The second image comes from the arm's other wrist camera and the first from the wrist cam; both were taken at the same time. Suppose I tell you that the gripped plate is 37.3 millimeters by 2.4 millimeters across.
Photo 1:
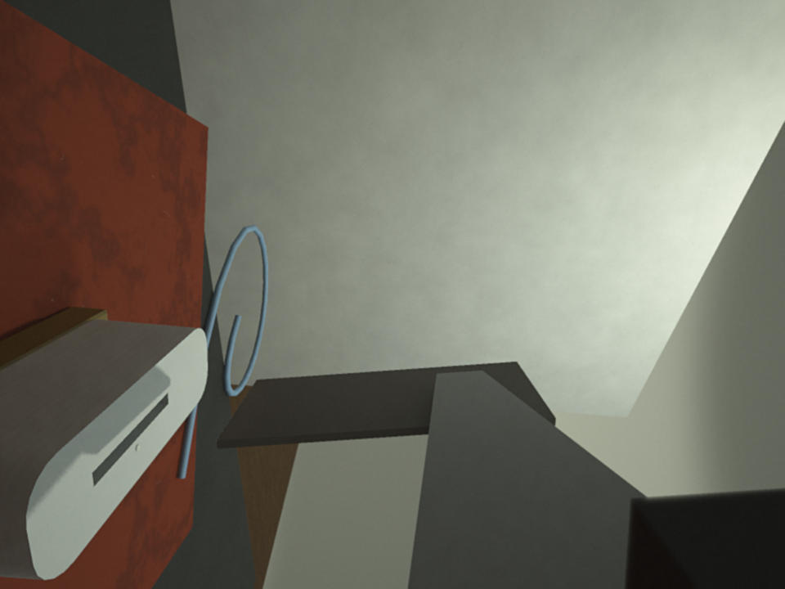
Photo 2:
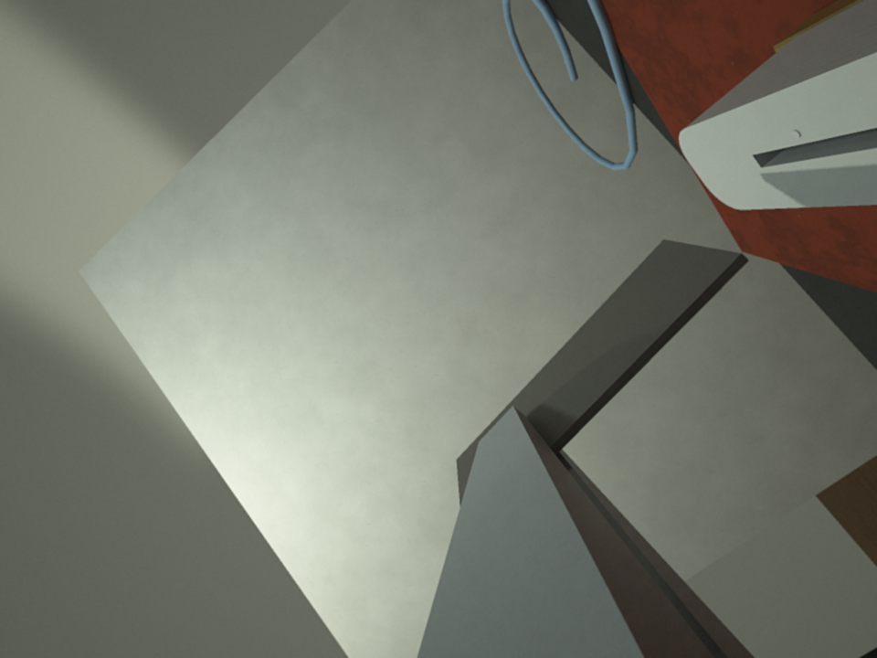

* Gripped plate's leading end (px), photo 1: (239, 409)
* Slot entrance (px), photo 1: (135, 433)
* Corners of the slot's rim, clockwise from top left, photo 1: (167, 392), (168, 403), (93, 486), (92, 473)
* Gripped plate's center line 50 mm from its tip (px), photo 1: (403, 398)
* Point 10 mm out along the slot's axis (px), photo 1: (170, 436)
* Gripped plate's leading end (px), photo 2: (700, 248)
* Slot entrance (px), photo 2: (809, 151)
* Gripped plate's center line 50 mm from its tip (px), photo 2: (559, 394)
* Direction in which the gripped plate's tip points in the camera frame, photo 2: [0.64, -0.74, -0.19]
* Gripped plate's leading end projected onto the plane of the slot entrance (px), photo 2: (796, 173)
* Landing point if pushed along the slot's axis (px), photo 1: (149, 402)
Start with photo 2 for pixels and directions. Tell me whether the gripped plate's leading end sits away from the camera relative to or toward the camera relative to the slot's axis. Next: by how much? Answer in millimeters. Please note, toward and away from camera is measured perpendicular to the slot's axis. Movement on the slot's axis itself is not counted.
Away, 9 mm
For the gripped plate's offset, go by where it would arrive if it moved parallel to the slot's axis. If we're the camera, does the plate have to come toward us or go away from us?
toward us
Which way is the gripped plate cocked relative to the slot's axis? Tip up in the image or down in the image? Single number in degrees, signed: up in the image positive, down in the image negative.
9
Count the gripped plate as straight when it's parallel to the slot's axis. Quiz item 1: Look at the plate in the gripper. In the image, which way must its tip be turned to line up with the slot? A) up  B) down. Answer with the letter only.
B
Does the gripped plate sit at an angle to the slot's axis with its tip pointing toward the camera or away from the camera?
Toward
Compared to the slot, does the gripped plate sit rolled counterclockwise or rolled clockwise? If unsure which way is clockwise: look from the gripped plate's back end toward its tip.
Clockwise
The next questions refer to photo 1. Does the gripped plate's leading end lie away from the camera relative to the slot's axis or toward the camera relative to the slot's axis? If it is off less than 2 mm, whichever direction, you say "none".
Away
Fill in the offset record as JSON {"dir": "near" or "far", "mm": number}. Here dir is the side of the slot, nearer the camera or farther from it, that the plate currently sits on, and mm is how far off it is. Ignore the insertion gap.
{"dir": "far", "mm": 4}
